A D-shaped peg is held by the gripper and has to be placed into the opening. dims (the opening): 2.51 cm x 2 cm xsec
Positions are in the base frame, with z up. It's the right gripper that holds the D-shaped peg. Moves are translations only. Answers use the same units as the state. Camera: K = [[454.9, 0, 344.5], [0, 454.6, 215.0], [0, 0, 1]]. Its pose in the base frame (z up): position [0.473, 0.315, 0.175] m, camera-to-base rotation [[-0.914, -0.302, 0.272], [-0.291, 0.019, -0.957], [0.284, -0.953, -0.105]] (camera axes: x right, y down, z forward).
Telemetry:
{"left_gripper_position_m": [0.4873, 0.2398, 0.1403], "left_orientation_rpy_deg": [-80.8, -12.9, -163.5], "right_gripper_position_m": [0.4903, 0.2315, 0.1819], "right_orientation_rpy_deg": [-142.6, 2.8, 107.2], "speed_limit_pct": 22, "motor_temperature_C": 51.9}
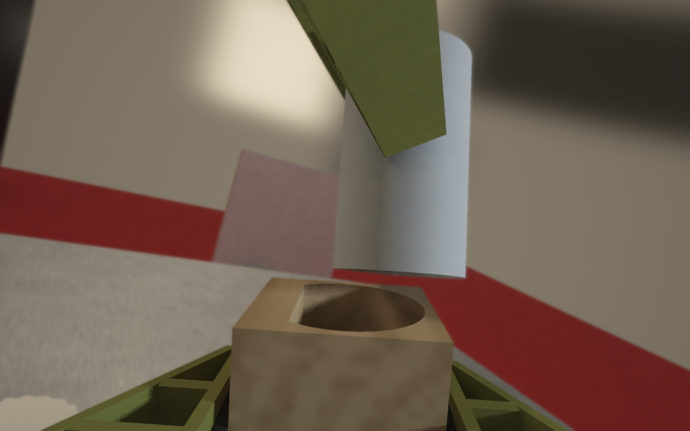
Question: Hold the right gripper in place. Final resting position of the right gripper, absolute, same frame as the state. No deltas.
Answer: [0.4903, 0.2315, 0.1819]
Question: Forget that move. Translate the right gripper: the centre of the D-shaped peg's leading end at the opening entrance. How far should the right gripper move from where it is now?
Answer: [0.0048, 0.0092, -0.0054]
